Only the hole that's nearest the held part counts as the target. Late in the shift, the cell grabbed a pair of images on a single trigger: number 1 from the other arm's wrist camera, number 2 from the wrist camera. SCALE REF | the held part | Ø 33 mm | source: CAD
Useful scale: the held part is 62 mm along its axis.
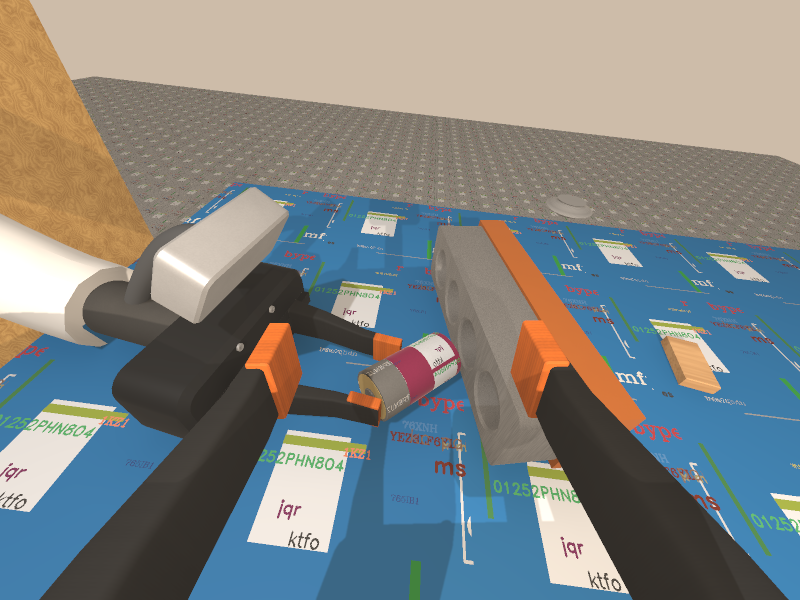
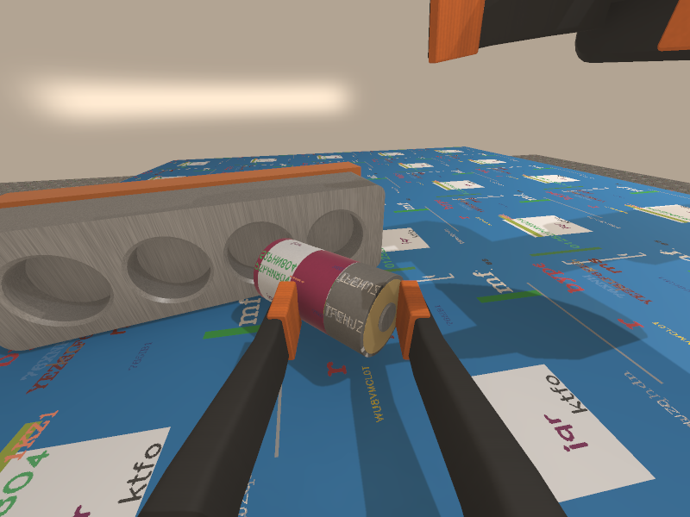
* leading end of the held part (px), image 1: (443, 353)
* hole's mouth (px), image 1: (466, 343)
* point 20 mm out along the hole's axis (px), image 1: (439, 344)
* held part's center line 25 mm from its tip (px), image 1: (416, 369)
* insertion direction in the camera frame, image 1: [0.99, -0.02, 0.14]
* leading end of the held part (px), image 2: (281, 269)
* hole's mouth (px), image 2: (262, 254)
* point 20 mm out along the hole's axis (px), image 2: (266, 272)
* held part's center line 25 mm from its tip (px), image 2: (316, 285)
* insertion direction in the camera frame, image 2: [-0.36, -0.48, 0.80]
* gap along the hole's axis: 18.5 mm
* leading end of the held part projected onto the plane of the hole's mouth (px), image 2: (276, 253)
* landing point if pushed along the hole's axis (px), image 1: (468, 352)

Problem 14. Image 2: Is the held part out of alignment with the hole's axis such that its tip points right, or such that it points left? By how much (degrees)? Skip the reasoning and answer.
30.8° left

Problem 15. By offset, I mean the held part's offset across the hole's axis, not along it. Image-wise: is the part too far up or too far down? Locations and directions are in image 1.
Too far down
